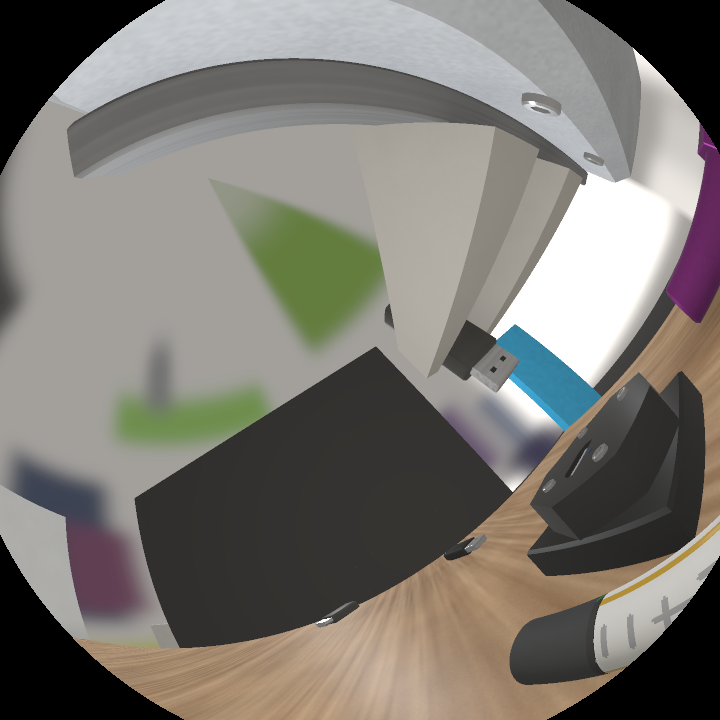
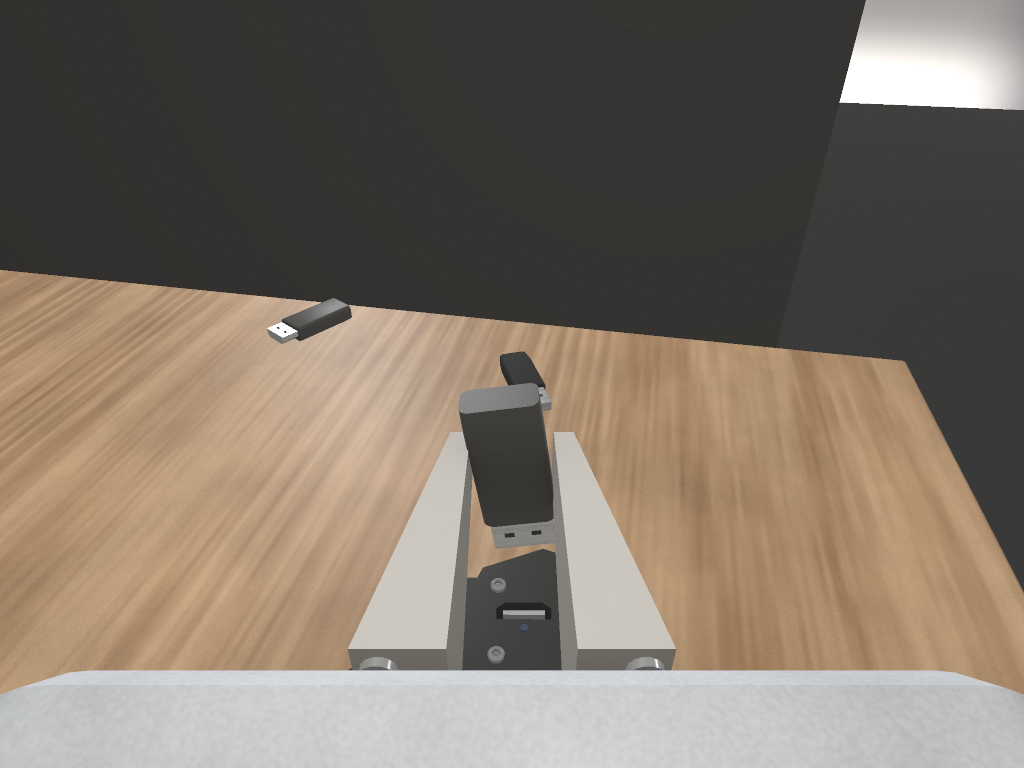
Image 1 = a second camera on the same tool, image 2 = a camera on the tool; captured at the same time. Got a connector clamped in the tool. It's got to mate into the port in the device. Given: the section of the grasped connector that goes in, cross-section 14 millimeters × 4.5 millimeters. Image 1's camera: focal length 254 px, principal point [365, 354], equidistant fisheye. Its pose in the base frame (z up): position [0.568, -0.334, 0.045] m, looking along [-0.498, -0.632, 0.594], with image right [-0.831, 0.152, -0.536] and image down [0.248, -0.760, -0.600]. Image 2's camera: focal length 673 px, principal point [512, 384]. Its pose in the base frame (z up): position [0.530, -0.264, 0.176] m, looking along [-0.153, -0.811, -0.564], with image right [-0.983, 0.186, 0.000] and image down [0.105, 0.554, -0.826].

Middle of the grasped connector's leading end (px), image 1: [507, 378]
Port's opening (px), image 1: [577, 459]
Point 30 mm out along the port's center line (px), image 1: [505, 388]
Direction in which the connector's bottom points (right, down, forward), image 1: [0.65, 0.54, -0.53]
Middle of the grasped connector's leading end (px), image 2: [525, 539]
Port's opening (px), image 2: [523, 610]
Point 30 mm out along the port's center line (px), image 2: [525, 531]
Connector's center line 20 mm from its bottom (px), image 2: [513, 476]
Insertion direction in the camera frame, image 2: [0.00, 0.83, 0.56]
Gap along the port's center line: 31 mm
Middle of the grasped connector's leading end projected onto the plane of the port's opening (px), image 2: [523, 622]
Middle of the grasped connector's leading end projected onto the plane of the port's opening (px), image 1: [585, 453]
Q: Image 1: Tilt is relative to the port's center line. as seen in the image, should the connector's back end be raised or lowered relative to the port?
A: it should be raised.
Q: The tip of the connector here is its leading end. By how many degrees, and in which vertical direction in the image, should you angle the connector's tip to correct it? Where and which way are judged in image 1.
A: 5° down
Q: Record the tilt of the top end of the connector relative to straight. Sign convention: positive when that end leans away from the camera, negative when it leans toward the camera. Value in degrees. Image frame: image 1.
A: -6°
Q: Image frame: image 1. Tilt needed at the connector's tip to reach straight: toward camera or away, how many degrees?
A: Toward, 6°
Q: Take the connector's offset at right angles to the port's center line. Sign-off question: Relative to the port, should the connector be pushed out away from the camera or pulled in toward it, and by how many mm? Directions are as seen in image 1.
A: Out away from the camera, 3 mm
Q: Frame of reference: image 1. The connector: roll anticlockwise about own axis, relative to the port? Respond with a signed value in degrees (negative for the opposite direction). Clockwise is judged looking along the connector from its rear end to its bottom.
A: 0
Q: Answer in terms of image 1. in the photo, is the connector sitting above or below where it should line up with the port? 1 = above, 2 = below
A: 1
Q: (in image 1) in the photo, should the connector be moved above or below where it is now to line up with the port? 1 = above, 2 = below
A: 2
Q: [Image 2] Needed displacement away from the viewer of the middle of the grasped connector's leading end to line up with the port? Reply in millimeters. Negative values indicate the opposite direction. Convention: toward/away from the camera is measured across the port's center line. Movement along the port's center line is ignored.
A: 4
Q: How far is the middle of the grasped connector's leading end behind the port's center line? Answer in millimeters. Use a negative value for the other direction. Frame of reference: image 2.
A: -4
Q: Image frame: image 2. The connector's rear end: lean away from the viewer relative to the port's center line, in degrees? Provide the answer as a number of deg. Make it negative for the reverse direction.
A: -1
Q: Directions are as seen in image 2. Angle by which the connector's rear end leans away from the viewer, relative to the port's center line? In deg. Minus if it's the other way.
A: -1
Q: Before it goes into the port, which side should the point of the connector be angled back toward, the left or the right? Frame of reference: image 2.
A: It should be angled back toward the left.
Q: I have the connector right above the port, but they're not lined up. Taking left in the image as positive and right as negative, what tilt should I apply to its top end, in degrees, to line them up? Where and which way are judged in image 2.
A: -8°
